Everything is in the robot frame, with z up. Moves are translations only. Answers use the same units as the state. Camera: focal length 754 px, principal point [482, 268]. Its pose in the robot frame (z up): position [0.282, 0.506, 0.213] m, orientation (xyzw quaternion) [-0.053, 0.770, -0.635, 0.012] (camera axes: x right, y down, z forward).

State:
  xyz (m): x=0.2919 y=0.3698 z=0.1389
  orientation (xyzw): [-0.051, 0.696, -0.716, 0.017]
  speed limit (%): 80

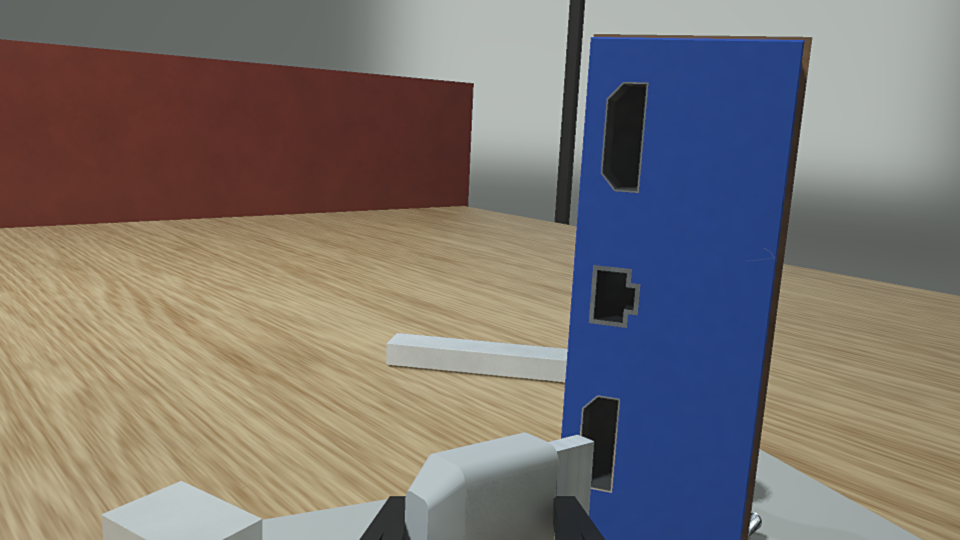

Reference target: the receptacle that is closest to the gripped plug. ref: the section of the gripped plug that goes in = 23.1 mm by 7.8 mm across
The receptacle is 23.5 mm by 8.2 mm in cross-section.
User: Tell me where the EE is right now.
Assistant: x=0.2919 y=0.3698 z=0.1389
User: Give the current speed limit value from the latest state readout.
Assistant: 80%
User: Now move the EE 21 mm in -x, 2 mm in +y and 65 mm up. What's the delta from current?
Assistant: x=-0.0210 y=0.0020 z=0.0650
